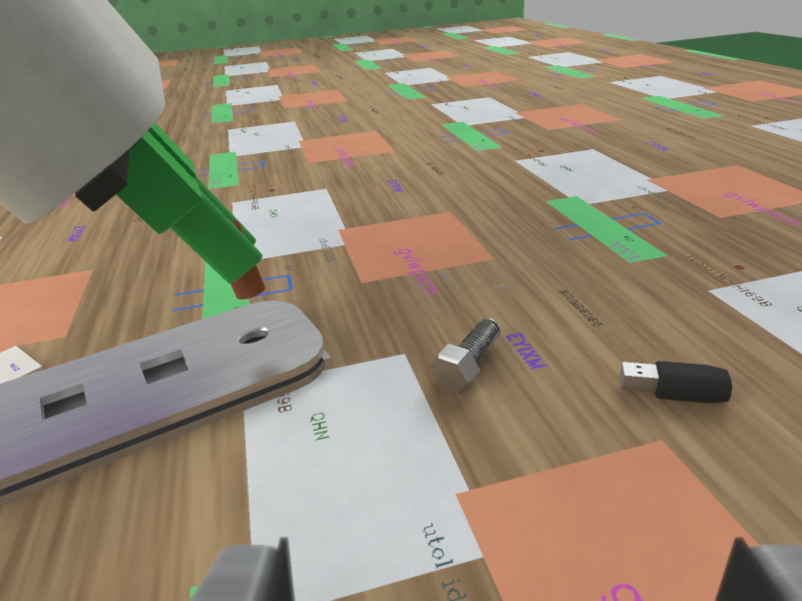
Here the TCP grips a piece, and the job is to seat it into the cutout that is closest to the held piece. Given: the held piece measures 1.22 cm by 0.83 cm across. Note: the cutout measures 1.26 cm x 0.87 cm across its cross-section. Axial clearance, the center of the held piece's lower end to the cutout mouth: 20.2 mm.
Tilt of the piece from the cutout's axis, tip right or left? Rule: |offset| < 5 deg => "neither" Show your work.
Tip at [250, 292]
10 mm back along its center line: [242, 272]
If it were straight, that would be at [245, 270]
The difference has a component of 3.9 px left
At about 2.61 px/mm, that's 3.9 / 2.61 = 1.5 mm
Its upper end leans asin(1.5 / 10) = 9° that way, so its tip points right
Answer: right
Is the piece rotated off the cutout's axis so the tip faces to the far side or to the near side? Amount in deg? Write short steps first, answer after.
If it were straight, the piece would be seen about 62° from end-on
It's seen about 57° from end-on
Its upper end leans 62 - 57 = 5° to the near side, so its tip points to the far side
Answer: far side, 5 deg
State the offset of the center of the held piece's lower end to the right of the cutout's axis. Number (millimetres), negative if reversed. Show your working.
Tip at [250, 292], cutout at [253, 335]
Gap along the axis ≈ 20.2 mm
Pushed straight in, it lands at [259, 333]
Its miss has a component of 6.6 px right
Scale that way ≈ 2.45 px/mm
Offset = 6.6 / 2.45 = 2.7 mm
Answer: 2.7
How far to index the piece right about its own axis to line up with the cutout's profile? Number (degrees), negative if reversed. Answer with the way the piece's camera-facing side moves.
10
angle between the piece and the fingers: 21 deg
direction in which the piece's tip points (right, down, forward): [0.17, 0.77, 0.61]
